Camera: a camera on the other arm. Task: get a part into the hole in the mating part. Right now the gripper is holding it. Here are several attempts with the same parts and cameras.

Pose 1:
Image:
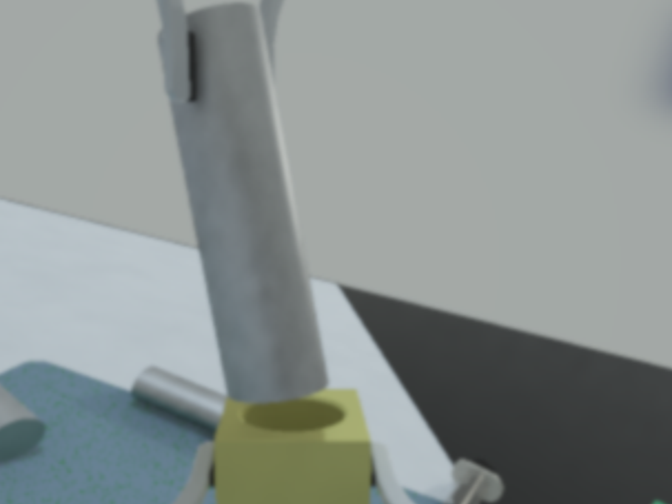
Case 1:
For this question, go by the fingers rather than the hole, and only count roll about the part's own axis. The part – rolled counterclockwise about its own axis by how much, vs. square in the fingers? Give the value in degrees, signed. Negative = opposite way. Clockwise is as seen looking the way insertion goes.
13.7

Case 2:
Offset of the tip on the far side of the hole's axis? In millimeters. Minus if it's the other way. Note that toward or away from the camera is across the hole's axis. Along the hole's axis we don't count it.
-10.6

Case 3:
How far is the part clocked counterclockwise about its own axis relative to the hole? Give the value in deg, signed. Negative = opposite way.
-27.3
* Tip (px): (277, 388)
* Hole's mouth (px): (292, 411)
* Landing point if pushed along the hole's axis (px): (277, 428)

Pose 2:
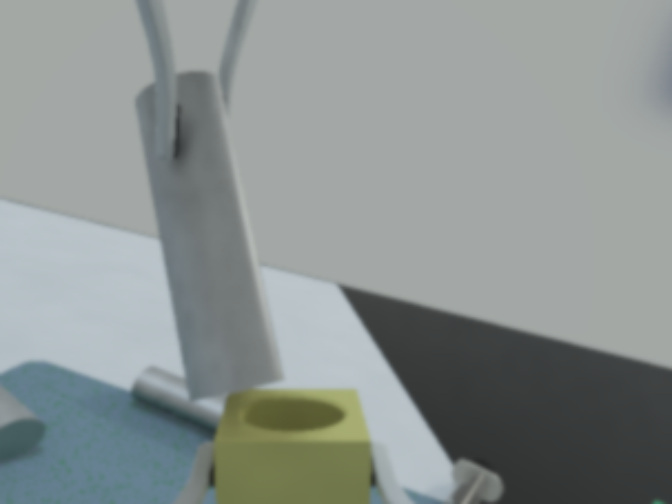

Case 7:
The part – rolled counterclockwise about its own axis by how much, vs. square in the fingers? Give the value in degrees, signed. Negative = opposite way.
7.8

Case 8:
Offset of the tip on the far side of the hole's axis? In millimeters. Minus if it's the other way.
2.4

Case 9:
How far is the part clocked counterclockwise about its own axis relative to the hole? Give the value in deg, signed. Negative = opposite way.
-18.3
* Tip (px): (236, 391)
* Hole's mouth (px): (292, 411)
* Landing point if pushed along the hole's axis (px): (237, 409)

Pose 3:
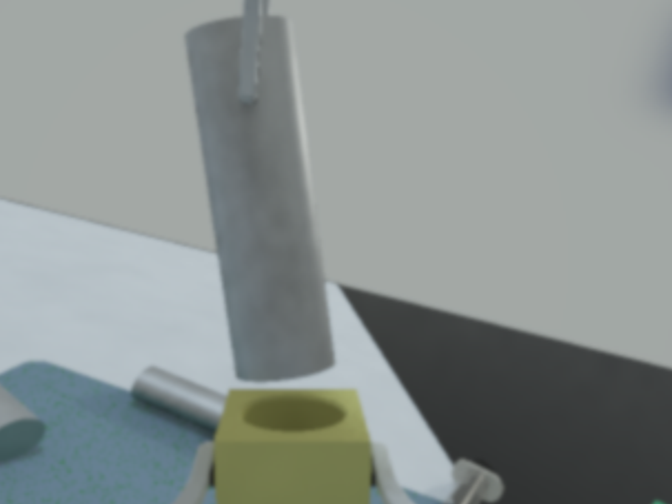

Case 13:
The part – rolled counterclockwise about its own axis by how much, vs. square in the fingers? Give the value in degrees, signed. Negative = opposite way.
0.8

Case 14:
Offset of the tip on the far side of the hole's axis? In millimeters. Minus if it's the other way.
4.5

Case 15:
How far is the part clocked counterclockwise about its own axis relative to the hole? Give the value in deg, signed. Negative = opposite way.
0.0
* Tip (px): (285, 368)
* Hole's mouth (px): (292, 411)
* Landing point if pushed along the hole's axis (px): (285, 405)

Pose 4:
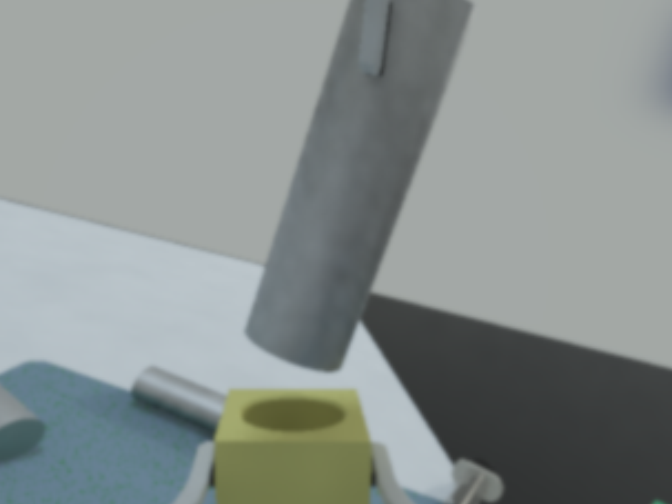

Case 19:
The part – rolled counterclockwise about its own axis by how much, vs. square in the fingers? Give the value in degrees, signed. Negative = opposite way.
9.5

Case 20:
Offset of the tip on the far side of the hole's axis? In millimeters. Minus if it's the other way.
0.1

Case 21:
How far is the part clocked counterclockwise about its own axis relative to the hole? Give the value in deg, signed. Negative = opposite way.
-16.2
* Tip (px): (292, 347)
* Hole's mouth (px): (292, 411)
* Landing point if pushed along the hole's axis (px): (292, 411)

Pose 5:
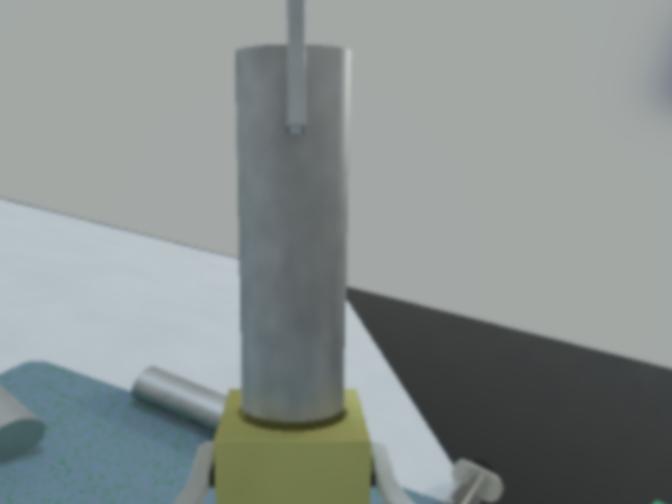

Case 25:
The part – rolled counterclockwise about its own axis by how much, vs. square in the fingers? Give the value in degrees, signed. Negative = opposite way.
0.0

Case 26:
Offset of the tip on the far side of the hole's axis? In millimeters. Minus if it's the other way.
0.0

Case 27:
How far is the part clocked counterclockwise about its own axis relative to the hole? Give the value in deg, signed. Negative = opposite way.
0.0
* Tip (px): (292, 404)
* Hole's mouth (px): (292, 411)
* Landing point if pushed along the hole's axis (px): (292, 411)

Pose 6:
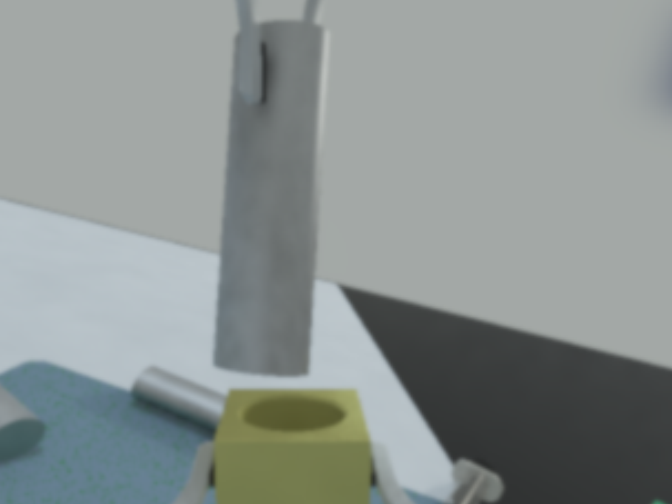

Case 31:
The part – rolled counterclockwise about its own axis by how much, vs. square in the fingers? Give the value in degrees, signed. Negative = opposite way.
0.4

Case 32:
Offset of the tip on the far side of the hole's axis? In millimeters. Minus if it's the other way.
0.5

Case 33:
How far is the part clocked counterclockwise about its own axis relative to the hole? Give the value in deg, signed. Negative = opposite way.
-27.8
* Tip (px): (260, 368)
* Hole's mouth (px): (292, 411)
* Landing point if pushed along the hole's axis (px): (260, 411)

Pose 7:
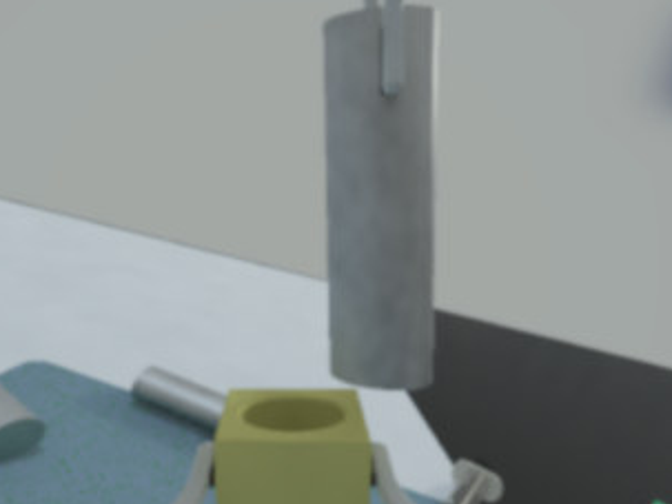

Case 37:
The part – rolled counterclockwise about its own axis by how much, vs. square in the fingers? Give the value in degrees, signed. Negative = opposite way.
-24.5

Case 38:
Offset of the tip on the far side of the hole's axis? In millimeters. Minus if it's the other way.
2.9

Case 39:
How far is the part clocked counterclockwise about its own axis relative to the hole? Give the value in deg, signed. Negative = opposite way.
-24.5
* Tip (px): (379, 375)
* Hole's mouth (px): (292, 411)
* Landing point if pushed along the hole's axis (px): (378, 410)
